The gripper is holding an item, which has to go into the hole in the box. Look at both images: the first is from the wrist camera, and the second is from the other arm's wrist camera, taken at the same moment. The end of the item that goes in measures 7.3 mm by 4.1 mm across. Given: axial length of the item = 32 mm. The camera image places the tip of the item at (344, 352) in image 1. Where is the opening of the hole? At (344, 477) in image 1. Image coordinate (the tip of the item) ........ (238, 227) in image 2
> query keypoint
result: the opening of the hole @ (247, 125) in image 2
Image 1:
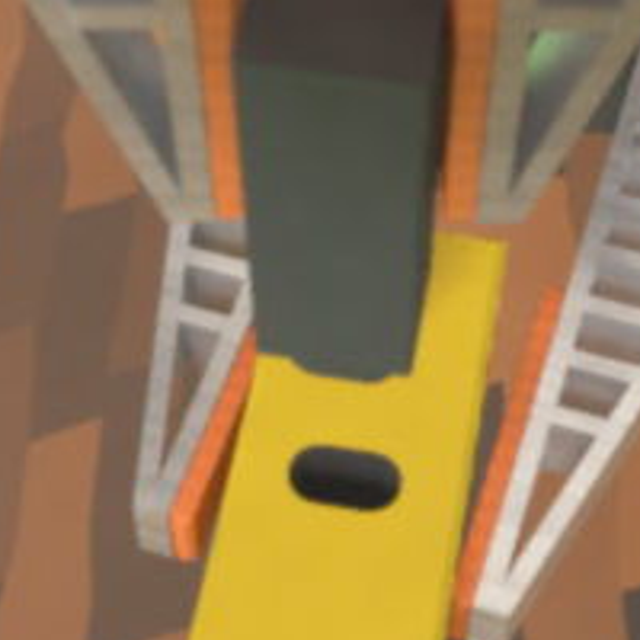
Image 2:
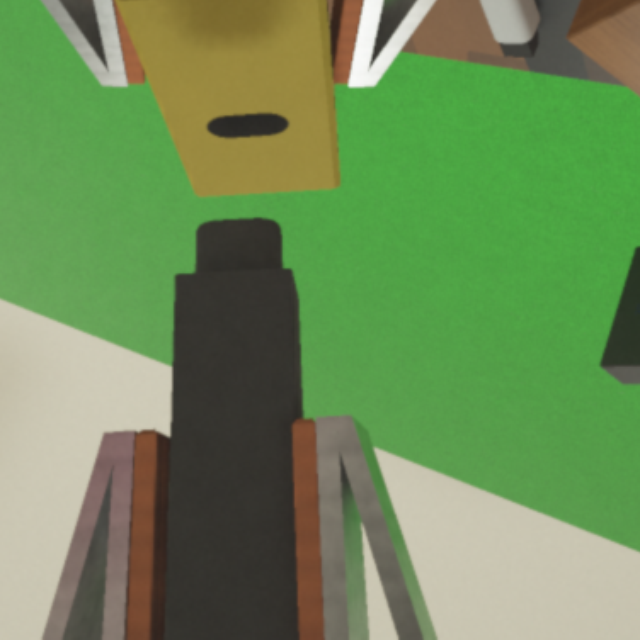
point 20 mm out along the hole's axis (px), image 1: (345, 320)
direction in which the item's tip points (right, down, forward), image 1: [-0.02, 0.54, 0.84]
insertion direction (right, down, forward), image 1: [-0.02, 0.54, 0.84]
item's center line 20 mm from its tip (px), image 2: (240, 477)
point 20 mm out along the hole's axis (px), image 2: (250, 337)
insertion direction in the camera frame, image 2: [-0.01, -0.88, 0.48]
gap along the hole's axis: 11.3 mm
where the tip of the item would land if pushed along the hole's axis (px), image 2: (237, 111)
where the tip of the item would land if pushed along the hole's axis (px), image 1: (344, 438)
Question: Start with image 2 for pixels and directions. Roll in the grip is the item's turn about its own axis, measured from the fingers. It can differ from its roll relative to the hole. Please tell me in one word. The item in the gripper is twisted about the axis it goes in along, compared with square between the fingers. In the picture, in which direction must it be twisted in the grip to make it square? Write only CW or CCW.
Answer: CCW
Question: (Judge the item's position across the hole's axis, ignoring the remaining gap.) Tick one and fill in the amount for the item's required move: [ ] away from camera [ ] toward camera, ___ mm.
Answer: Away from camera, 2.8 mm
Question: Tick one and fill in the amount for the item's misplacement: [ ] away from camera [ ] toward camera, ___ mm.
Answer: Toward camera, 2.8 mm
